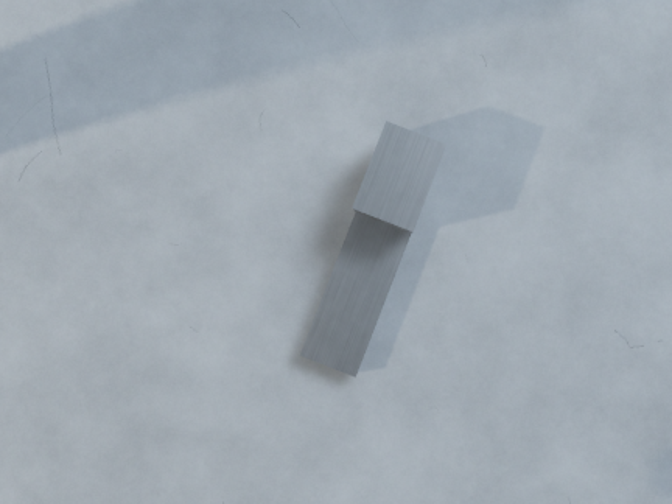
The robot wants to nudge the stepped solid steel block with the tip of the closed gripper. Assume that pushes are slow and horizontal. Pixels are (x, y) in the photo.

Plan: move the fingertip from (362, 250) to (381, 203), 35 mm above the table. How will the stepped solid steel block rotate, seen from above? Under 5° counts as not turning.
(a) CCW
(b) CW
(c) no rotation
c
